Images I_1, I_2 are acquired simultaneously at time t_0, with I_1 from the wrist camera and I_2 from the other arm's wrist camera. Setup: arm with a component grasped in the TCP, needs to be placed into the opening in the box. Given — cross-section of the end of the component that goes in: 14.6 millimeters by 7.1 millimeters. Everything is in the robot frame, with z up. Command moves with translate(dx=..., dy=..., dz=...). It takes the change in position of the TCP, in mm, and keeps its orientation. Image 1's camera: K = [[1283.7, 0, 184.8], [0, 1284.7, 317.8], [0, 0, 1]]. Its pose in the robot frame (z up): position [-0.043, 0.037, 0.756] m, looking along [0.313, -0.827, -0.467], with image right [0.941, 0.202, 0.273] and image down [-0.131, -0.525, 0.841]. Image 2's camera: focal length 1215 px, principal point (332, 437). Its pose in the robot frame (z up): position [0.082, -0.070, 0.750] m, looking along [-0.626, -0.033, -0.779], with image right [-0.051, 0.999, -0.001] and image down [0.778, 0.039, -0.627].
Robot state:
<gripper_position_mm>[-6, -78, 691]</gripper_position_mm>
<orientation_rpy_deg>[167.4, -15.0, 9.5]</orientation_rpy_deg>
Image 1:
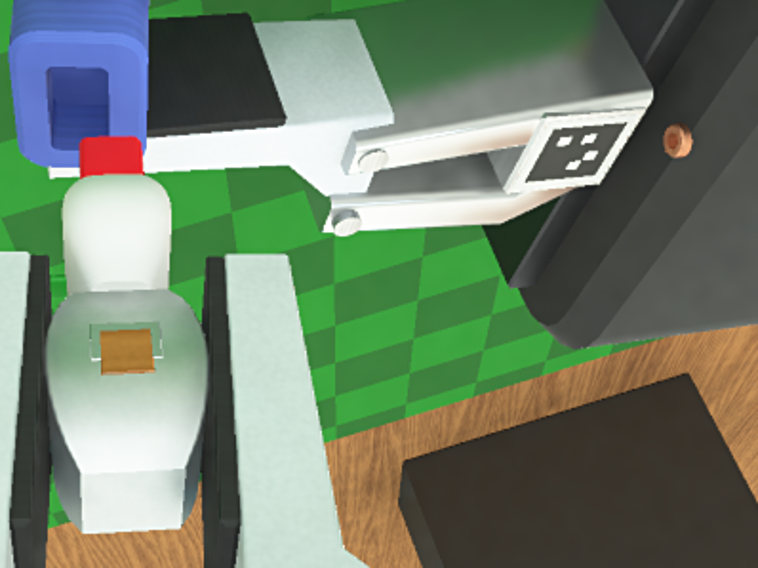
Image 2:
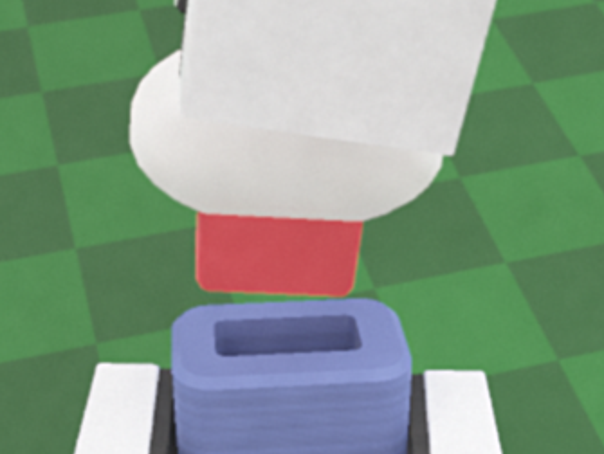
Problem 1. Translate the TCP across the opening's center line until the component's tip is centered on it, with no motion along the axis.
translate(dx=-4, dy=1, dz=-1)
